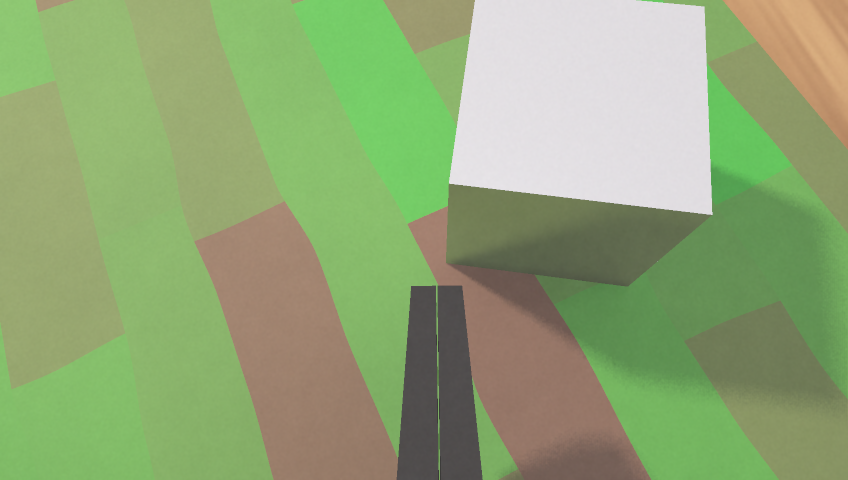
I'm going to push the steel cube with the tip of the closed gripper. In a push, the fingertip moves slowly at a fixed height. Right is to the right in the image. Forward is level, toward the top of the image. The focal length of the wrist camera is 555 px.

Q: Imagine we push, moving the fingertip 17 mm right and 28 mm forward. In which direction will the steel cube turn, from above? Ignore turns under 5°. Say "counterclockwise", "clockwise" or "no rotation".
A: no rotation

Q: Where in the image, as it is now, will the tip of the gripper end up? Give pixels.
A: (530, 194)

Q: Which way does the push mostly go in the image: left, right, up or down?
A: up

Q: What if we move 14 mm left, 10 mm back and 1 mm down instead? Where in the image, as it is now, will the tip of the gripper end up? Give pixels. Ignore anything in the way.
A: (347, 416)

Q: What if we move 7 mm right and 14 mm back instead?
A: (483, 438)
